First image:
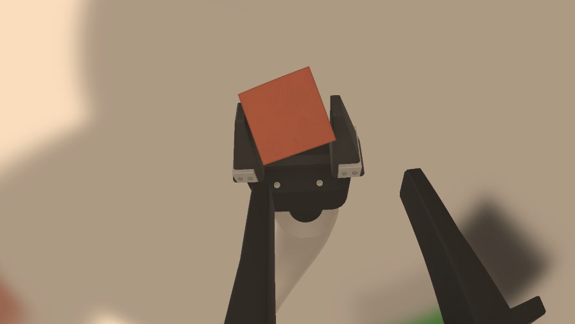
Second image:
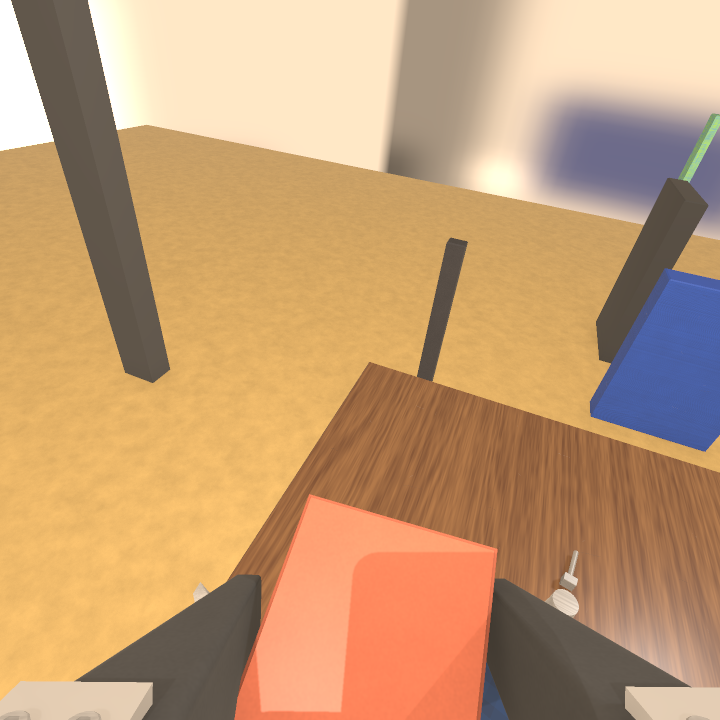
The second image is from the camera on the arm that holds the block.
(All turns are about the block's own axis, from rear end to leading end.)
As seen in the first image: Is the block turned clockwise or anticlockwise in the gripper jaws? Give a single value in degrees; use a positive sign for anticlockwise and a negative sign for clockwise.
16
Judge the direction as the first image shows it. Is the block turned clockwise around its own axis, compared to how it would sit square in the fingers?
no
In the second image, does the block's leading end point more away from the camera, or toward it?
away
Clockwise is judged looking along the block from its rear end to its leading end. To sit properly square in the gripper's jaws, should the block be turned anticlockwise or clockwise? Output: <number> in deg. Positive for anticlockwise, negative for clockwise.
16
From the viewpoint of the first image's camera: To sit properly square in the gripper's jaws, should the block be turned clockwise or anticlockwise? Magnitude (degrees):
clockwise, 16°
